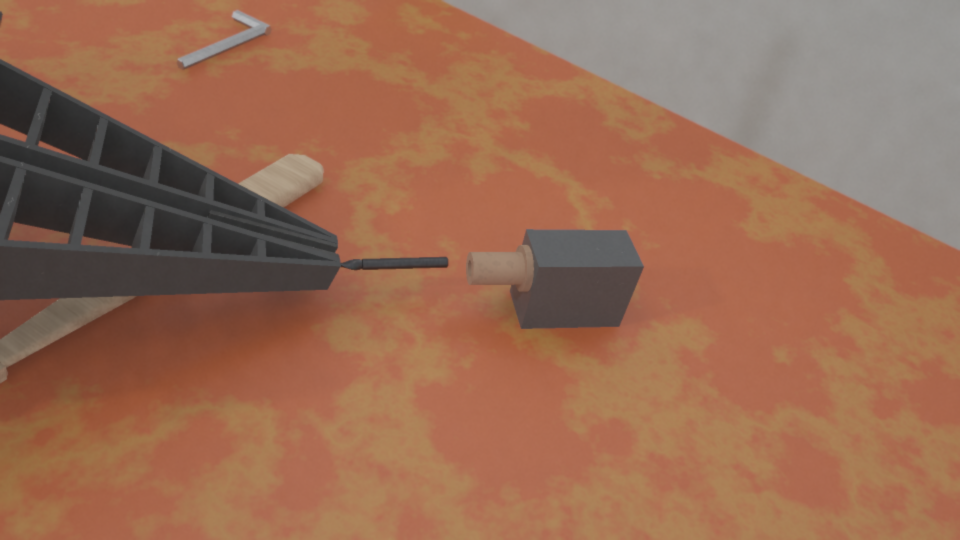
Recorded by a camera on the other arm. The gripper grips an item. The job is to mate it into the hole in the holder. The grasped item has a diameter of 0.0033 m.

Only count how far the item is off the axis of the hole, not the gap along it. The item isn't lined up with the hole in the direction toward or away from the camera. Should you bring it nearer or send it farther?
Nearer
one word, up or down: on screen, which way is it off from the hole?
up
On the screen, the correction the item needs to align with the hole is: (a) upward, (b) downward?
(b) downward
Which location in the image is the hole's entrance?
[469, 268]
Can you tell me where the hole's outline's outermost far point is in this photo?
[467, 268]
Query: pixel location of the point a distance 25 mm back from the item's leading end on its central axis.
[360, 264]
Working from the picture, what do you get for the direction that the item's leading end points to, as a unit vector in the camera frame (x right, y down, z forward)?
[0.97, -0.03, 0.23]
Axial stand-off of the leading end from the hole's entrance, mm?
5 mm
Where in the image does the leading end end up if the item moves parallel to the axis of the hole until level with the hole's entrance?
[462, 262]
